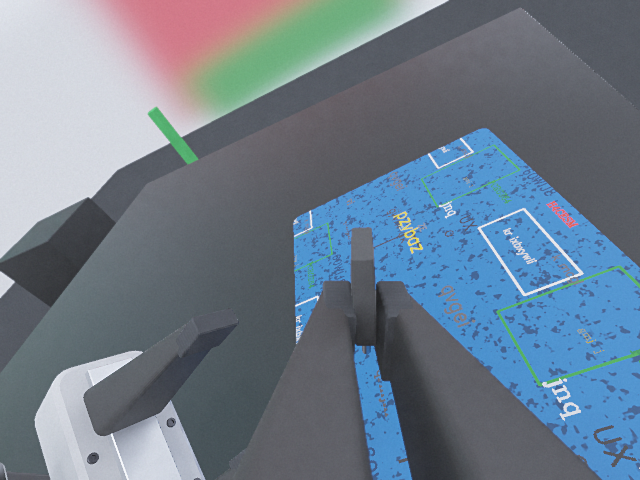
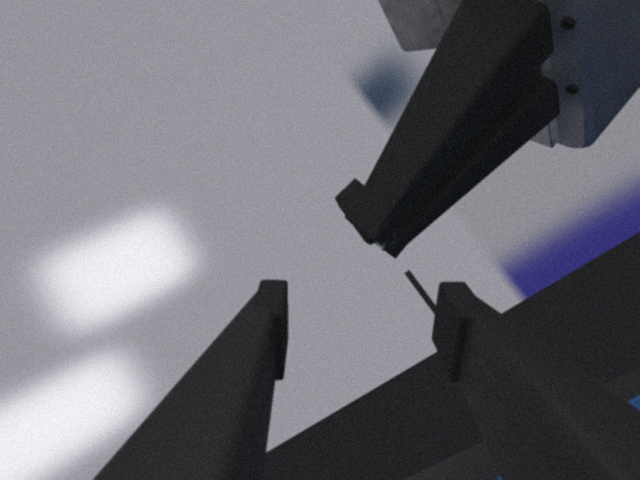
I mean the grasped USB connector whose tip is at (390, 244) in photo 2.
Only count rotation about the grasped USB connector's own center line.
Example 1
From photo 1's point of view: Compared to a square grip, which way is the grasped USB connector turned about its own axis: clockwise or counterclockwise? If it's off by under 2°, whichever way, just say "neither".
clockwise

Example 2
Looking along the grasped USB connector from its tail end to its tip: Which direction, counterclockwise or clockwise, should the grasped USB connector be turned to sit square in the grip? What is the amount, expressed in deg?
counterclockwise, 5°

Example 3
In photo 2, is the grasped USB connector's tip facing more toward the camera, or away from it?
toward
